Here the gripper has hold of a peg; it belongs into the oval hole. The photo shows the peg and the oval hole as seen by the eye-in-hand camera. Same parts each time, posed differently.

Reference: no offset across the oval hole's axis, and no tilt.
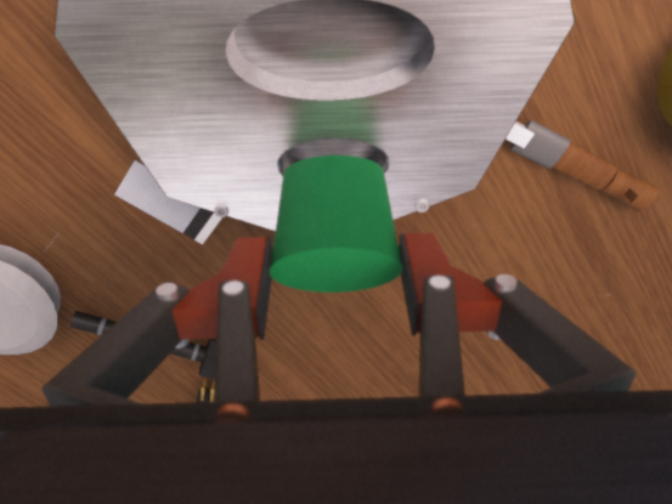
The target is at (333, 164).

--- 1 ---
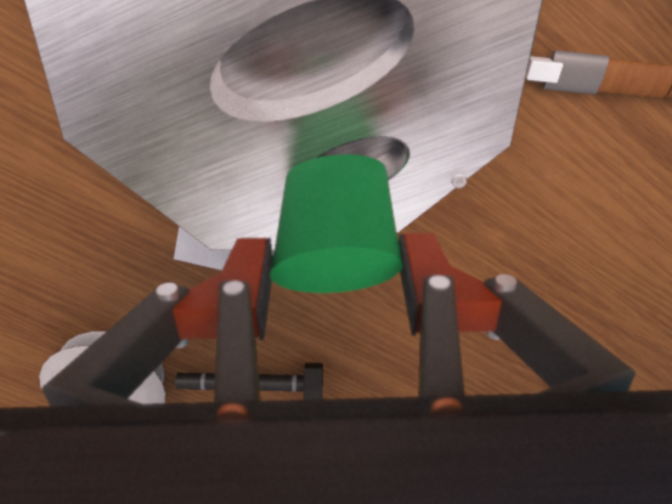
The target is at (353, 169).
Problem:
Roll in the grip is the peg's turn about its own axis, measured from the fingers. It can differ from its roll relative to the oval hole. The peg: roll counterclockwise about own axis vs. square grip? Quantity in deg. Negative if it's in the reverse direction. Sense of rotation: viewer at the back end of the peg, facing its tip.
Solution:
5
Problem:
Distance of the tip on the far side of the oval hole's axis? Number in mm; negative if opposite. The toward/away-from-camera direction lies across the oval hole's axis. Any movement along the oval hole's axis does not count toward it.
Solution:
1
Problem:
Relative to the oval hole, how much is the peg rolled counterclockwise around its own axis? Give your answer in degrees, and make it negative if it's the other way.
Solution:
-15

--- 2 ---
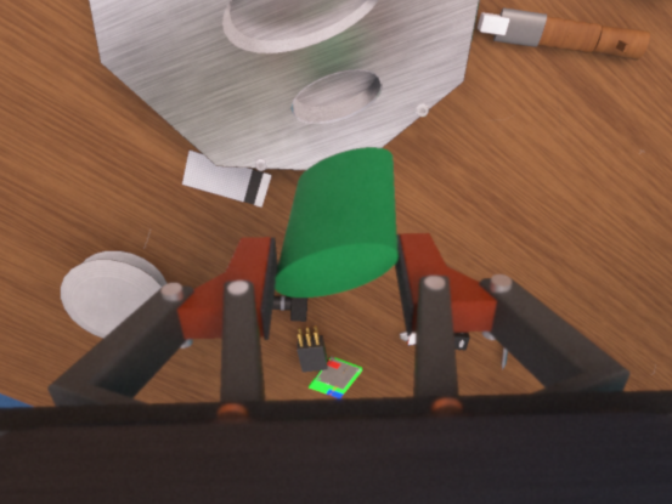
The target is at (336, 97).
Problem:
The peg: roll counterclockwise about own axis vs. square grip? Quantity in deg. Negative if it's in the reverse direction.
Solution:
21
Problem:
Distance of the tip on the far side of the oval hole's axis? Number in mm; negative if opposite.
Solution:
6
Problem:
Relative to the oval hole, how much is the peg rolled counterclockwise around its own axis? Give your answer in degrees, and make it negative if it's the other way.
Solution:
3

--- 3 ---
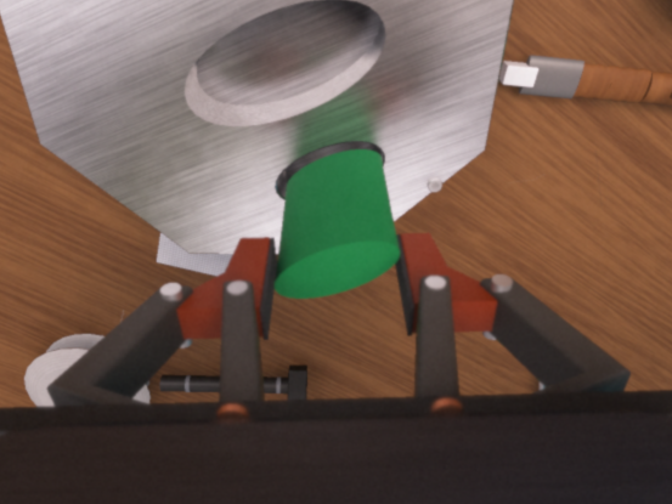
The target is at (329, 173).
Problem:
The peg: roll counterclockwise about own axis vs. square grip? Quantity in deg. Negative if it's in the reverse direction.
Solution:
20
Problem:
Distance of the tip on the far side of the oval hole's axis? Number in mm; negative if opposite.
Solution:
0
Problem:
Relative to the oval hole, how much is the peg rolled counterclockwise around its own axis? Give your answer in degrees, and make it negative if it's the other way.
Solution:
0

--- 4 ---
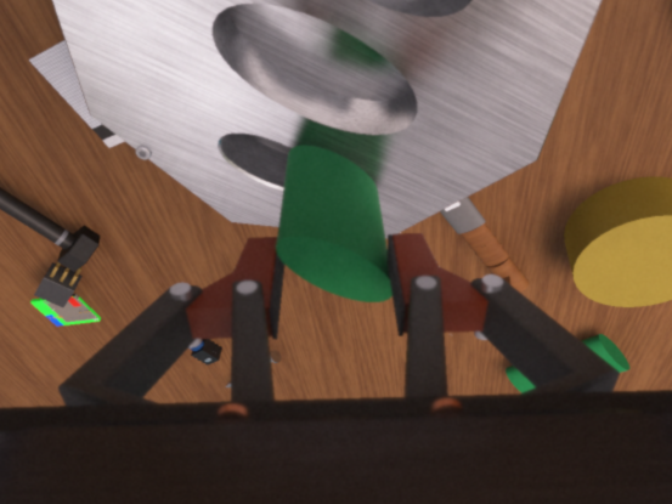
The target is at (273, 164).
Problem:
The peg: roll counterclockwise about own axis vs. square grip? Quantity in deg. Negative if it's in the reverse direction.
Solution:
-32
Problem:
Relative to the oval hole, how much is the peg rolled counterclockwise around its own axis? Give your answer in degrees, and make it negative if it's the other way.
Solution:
-5

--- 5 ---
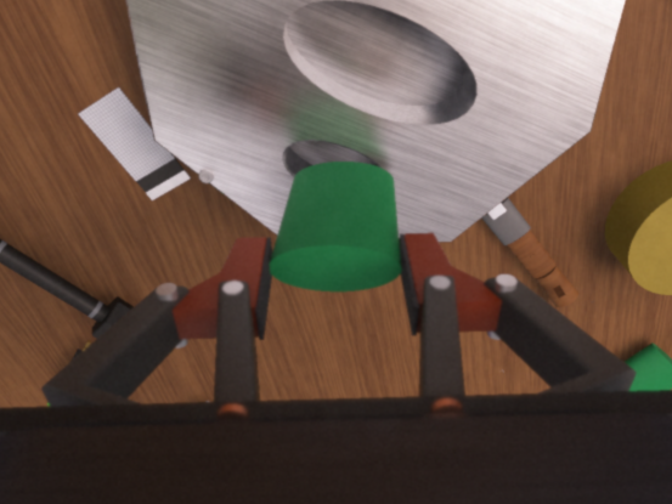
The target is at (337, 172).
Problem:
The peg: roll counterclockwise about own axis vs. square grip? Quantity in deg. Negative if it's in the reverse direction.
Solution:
0
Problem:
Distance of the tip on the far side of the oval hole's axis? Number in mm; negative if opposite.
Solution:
2
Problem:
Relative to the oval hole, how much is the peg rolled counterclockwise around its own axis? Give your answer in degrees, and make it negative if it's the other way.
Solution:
23

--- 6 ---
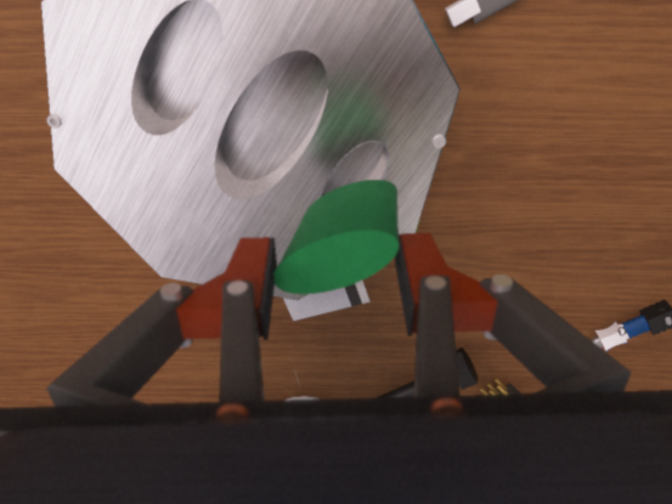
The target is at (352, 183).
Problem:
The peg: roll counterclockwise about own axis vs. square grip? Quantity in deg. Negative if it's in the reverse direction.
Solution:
20
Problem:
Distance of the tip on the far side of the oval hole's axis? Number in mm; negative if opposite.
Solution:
-4
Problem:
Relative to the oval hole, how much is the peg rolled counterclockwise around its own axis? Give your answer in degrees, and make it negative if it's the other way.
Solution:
-34

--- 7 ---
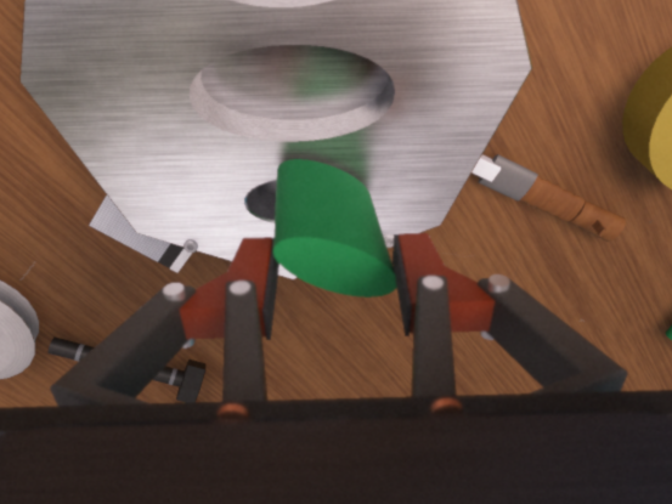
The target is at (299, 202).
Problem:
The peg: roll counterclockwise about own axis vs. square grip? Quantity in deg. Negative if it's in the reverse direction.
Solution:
-25
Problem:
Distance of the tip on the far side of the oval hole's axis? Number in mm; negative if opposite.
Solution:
-9
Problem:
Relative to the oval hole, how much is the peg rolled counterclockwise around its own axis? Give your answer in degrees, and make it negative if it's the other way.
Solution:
-25
